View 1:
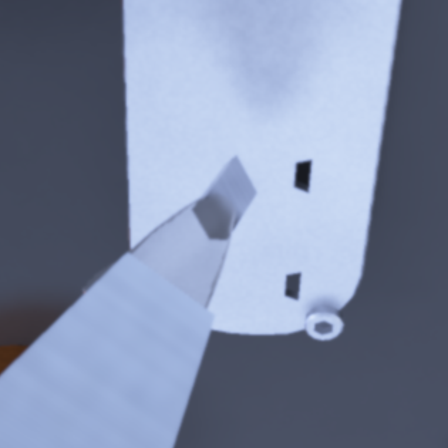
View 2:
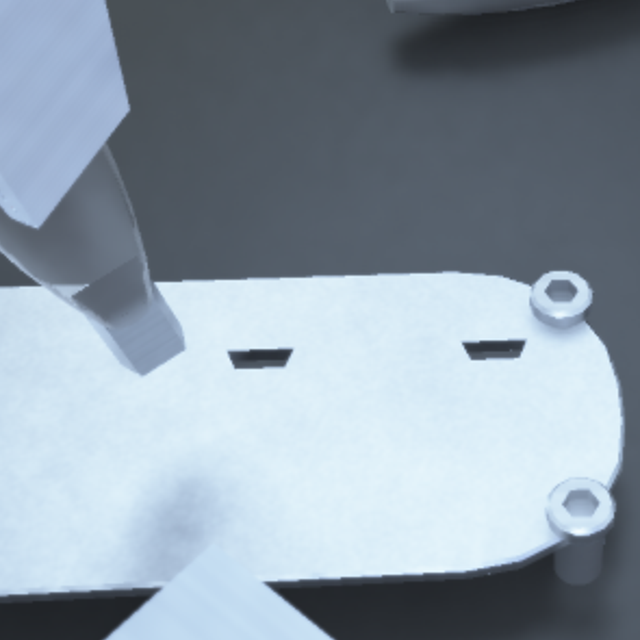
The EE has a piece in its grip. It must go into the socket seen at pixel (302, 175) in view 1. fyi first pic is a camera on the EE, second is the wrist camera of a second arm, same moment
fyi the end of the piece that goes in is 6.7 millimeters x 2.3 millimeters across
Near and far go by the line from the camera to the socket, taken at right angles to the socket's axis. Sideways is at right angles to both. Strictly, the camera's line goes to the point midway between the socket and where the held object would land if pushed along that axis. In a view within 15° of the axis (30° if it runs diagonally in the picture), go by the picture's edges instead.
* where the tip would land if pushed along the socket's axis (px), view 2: [181, 423]
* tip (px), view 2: [158, 355]
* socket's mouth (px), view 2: [260, 358]

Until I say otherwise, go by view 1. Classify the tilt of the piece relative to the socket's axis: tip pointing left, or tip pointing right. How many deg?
10° right

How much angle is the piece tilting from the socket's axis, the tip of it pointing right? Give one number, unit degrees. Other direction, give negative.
10
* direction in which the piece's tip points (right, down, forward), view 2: [0.06, 0.40, 0.91]
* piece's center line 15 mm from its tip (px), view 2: [98, 267]

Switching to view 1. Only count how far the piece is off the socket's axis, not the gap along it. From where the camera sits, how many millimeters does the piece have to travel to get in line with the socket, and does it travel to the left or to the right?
8.9 mm, to the right

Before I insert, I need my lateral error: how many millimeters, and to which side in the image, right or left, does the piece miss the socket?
8.9 mm, left

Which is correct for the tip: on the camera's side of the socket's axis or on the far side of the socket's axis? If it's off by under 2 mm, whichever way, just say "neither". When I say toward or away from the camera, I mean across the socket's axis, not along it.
camera's side

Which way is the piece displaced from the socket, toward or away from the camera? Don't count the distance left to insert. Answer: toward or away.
toward

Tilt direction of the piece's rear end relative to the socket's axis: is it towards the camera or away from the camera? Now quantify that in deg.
6° towards
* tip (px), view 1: [240, 175]
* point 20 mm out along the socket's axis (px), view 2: [227, 221]
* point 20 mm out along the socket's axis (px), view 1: [284, 264]

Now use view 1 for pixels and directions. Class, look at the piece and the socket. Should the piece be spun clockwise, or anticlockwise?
clockwise

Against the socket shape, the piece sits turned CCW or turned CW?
CCW
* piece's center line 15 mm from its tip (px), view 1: [200, 233]
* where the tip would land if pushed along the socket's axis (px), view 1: [253, 132]

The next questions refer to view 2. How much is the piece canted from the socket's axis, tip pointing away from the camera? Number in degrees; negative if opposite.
7
